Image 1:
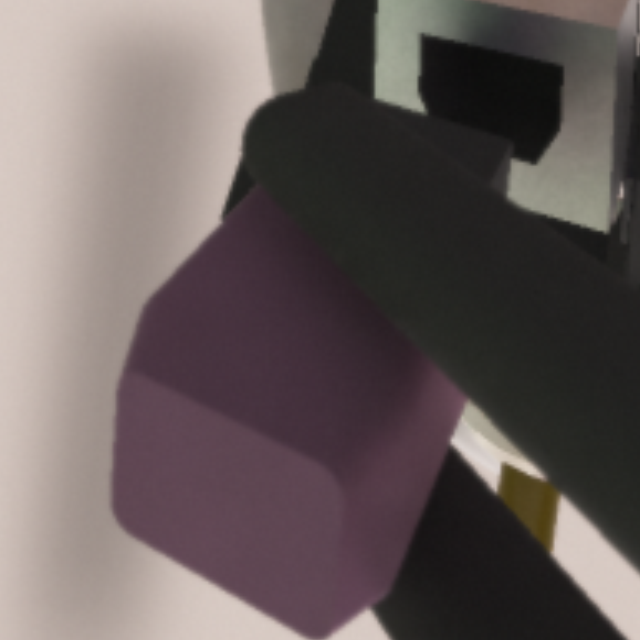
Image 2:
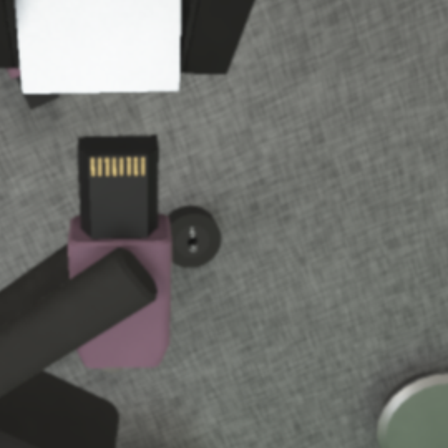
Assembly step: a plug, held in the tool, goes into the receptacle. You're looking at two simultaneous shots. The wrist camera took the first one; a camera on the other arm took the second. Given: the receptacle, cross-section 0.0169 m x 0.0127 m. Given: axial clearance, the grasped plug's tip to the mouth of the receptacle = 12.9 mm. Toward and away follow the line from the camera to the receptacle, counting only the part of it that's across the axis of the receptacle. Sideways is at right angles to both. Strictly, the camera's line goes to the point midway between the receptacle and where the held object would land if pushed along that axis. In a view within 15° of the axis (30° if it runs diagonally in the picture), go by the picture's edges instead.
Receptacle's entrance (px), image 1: [487, 100]
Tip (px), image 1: [433, 168]
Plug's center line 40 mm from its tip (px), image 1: [278, 410]
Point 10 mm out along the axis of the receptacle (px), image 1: [464, 137]
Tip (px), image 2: [117, 145]
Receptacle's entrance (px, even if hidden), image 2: [104, 75]
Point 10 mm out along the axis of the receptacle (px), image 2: [105, 126]
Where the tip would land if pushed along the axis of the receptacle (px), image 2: [116, 78]
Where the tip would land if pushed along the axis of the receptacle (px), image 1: [465, 118]

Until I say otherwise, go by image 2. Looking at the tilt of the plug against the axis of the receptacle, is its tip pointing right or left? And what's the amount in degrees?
0 degrees

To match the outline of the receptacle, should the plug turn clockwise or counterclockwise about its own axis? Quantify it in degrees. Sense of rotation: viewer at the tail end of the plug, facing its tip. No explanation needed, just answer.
Counterclockwise, 2 degrees

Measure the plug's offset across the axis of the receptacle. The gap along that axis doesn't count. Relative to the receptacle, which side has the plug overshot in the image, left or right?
Right

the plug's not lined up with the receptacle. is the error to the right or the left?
to the right

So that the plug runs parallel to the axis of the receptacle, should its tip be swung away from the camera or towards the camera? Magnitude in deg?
Away, 1 degree

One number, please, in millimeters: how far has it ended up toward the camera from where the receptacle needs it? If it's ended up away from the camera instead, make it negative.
+3 mm

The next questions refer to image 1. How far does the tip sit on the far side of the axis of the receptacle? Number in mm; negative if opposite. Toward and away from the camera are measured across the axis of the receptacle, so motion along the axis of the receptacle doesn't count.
+4

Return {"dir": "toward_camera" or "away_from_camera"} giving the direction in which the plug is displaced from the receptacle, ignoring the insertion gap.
{"dir": "away_from_camera"}
